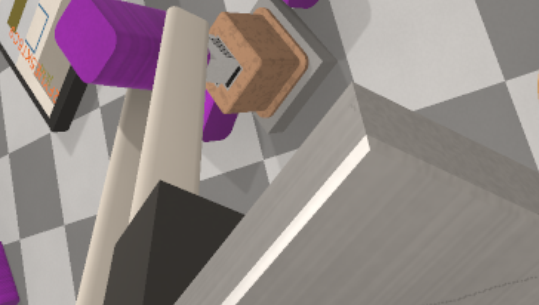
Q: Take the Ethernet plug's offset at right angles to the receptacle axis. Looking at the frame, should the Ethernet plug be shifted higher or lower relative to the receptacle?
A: Lower
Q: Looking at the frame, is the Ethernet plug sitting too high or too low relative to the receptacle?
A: Too high
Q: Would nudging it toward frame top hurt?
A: Yes
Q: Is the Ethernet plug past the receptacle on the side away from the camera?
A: No
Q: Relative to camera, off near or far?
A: Near
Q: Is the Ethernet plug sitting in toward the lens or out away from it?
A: in
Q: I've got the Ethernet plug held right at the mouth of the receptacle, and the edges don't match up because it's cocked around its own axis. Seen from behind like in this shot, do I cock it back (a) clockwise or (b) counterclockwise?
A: a
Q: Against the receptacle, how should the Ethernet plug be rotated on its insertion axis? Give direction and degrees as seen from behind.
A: Clockwise 5°
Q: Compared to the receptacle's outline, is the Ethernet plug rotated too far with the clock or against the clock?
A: against
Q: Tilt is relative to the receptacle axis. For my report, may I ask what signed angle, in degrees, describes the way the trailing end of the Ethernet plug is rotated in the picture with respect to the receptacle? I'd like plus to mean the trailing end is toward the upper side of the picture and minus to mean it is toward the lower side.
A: +6°
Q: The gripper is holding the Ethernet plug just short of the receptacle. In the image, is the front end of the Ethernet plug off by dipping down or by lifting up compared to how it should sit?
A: down
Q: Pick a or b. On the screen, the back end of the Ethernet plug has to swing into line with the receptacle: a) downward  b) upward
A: a
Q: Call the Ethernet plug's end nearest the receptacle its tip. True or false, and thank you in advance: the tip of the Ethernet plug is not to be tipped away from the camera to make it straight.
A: True
